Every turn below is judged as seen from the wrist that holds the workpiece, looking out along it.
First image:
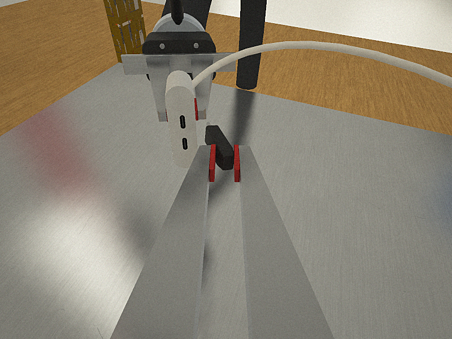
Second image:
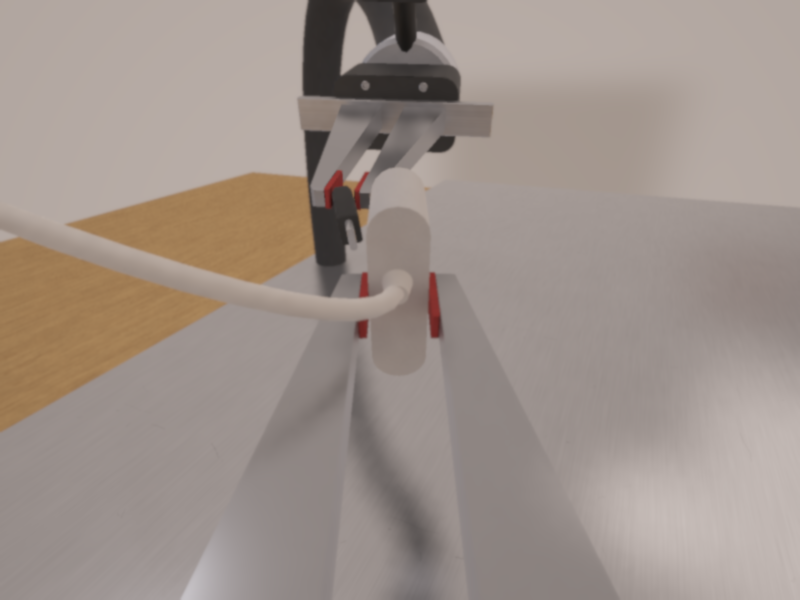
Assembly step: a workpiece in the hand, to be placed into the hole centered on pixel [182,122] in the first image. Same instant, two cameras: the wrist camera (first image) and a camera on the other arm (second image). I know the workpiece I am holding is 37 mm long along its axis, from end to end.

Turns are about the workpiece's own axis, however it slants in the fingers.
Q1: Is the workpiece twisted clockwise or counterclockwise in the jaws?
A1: clockwise
